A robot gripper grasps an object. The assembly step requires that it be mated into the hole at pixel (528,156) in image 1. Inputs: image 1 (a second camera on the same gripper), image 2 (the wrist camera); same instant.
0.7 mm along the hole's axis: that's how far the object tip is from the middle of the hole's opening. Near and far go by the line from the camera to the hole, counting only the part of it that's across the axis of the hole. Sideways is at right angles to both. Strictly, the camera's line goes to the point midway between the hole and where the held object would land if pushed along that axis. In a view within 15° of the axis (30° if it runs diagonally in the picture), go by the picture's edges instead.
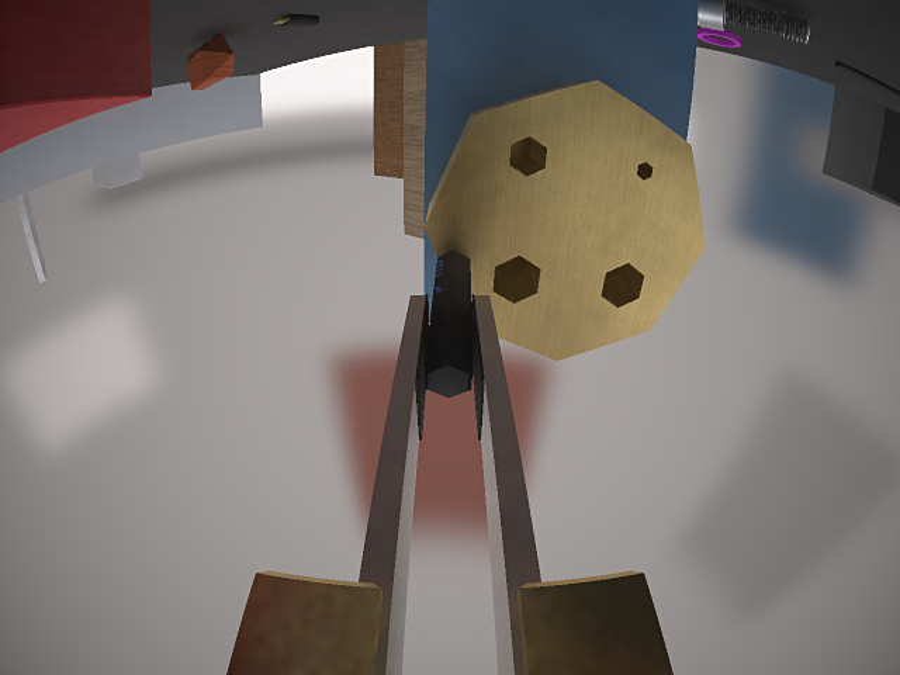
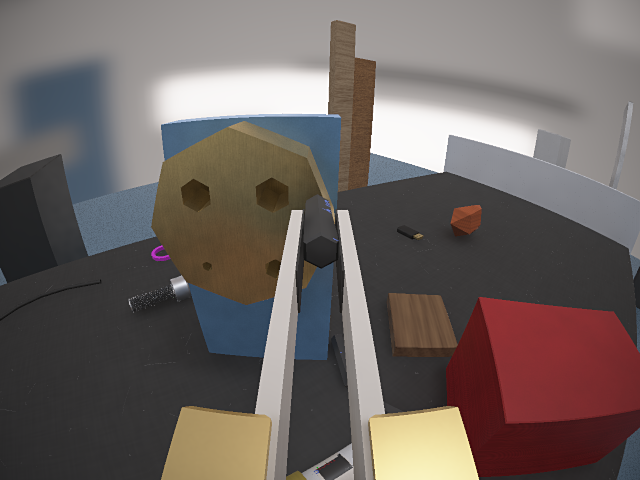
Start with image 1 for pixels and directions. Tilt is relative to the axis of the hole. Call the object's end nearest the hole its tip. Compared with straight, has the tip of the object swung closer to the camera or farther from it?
closer
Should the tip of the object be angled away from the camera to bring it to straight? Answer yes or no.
yes
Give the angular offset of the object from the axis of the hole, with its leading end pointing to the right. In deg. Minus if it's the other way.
4.0
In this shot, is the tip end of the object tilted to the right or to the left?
It's tilted to the right.
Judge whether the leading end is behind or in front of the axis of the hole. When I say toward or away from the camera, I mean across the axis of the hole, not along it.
Behind
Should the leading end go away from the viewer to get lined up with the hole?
No
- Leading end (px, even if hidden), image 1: (453, 265)
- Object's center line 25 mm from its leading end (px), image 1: (451, 311)
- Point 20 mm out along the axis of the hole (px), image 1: (543, 166)
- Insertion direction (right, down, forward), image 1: [0.00, -0.53, 0.85]
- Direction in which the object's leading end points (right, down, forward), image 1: [0.03, -0.63, 0.78]
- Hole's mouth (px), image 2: (275, 269)
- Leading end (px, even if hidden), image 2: (317, 206)
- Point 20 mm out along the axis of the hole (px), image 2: (270, 293)
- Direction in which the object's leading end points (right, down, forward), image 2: [-0.03, -0.36, 0.93]
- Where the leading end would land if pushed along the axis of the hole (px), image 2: (317, 205)
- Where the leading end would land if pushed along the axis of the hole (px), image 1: (453, 264)
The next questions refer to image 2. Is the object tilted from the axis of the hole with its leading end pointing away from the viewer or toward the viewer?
Away
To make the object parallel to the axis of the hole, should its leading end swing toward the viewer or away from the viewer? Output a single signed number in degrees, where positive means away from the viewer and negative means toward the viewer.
-7.0
